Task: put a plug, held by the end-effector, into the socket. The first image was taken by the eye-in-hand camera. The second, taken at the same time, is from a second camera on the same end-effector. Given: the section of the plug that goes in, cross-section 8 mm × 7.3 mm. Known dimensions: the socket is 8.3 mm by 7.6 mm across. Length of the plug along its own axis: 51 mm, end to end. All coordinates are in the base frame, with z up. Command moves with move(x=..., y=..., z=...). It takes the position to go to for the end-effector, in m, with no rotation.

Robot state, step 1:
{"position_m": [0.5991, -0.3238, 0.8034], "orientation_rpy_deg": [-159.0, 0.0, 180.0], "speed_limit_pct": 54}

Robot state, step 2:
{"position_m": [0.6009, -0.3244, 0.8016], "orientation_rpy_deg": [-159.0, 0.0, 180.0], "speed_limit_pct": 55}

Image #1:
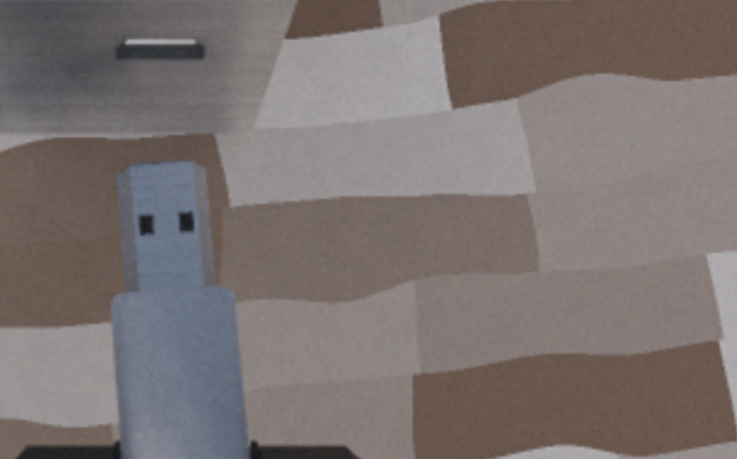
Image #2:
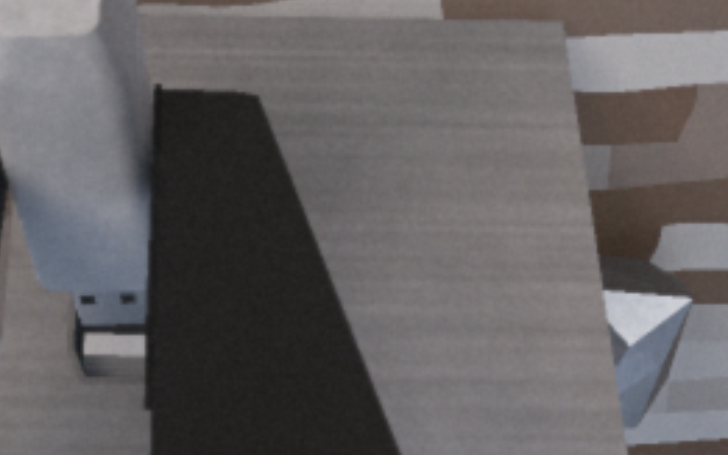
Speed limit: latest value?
55%
